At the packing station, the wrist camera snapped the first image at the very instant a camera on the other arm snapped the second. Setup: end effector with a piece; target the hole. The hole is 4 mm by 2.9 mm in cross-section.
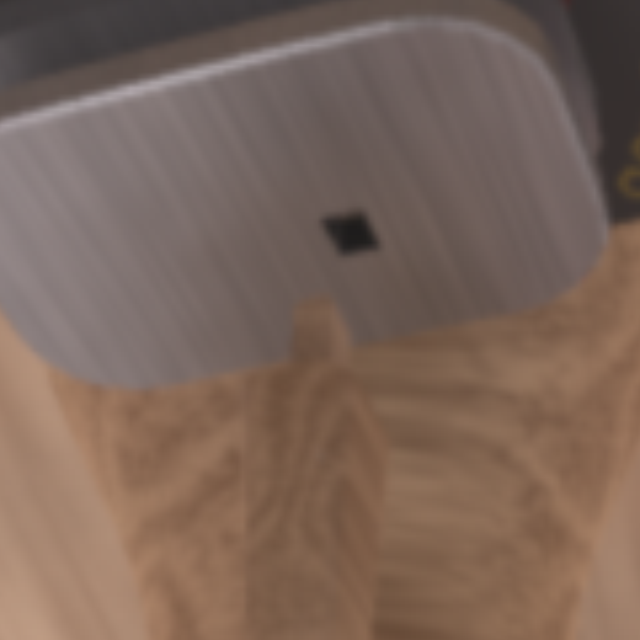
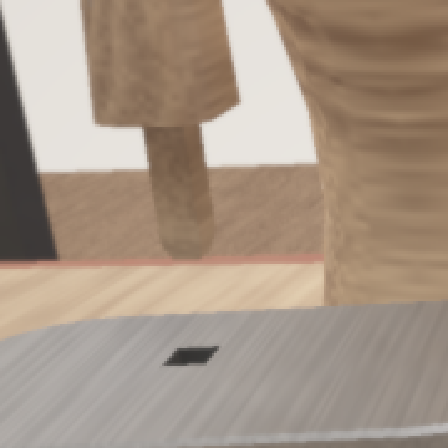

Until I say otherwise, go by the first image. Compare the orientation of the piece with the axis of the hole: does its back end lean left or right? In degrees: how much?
Left, 2.0 deg
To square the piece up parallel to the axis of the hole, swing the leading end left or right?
Left
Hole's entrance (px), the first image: [350, 233]
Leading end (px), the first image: [322, 308]
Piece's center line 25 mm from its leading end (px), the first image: [307, 631]
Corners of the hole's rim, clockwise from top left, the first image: [320, 219], [361, 210], [380, 247], [340, 256]
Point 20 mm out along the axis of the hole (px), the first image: [352, 470]
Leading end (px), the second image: [191, 255]
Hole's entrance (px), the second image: [191, 356]
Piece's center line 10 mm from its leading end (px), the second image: [167, 96]
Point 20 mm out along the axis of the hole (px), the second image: [130, 46]
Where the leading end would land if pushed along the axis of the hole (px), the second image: [211, 359]
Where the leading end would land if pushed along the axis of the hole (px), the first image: [322, 229]
